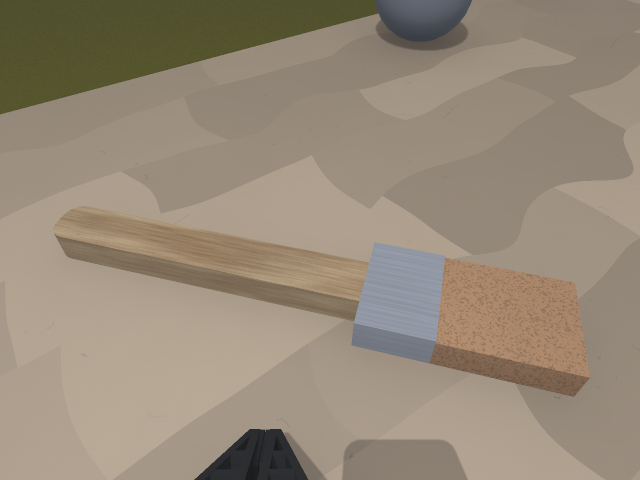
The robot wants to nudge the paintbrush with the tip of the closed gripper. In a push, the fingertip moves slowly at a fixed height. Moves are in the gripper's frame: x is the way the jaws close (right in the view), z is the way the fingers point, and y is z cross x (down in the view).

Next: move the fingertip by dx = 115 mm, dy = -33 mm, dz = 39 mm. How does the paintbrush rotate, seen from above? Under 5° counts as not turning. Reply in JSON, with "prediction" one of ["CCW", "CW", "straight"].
{"prediction": "CCW"}

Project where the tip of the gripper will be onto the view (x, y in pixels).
[601, 300]

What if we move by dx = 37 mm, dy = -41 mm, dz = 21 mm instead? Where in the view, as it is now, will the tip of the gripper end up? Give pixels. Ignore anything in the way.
[389, 287]
